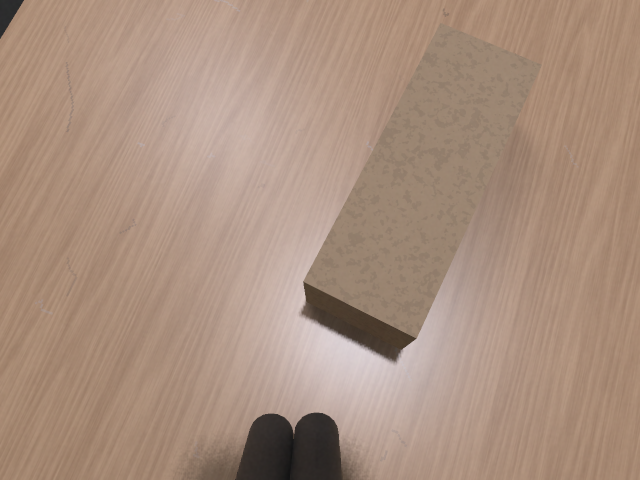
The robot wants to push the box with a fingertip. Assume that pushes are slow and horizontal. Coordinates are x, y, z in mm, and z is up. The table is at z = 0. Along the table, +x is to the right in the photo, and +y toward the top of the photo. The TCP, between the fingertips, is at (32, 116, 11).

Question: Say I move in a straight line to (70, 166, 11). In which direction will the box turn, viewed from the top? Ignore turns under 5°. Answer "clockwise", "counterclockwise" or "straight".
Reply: counterclockwise

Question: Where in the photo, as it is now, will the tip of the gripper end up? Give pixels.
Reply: (412, 283)

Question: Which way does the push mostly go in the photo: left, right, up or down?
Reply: up

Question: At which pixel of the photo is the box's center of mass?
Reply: (420, 186)
